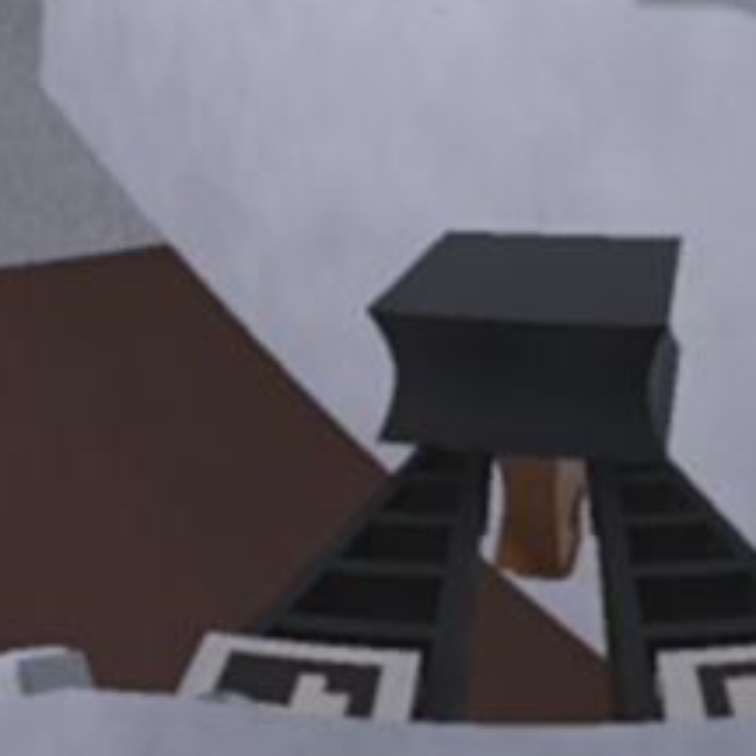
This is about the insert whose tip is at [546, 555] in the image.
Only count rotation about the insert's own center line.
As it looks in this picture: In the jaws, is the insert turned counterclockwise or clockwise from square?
clockwise
